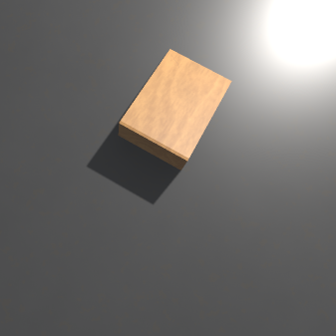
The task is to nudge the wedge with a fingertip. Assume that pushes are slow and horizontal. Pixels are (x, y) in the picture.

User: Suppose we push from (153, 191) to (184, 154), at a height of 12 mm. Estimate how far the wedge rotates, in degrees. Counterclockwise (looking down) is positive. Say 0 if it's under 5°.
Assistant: 13
